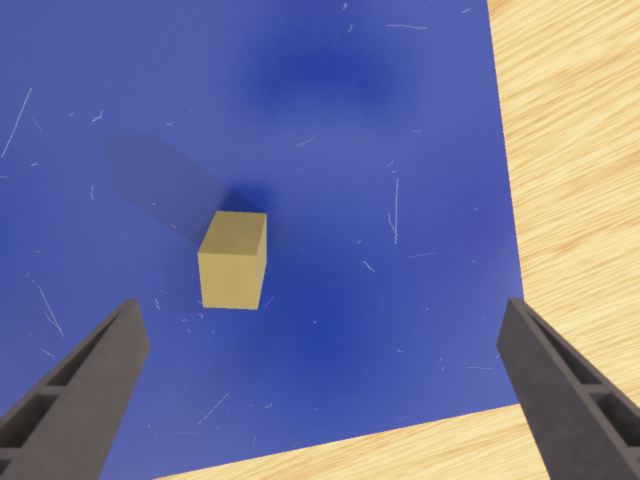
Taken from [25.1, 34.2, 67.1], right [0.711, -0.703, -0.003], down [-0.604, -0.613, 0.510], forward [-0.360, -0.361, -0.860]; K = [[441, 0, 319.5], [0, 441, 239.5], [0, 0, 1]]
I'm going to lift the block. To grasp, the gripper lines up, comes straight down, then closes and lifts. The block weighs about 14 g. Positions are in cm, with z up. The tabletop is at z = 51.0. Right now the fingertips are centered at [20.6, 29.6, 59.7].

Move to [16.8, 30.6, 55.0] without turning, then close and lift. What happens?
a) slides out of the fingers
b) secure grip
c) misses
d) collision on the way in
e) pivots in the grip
c

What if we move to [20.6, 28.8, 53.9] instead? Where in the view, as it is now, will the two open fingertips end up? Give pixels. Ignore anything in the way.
[222, 220] and [453, 219]

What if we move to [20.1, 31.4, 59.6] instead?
[59, 285] and [431, 283]

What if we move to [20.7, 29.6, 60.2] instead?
[137, 338] and [512, 337]

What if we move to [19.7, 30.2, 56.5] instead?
[147, 253] and [421, 252]

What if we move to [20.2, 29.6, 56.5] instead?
[174, 255] and [447, 254]
